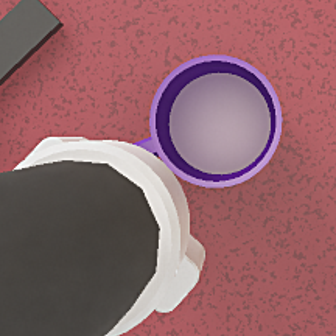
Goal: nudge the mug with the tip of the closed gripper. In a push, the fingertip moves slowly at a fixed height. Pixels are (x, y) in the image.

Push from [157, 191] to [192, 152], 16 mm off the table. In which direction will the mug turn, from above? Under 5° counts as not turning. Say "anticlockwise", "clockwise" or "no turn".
no turn
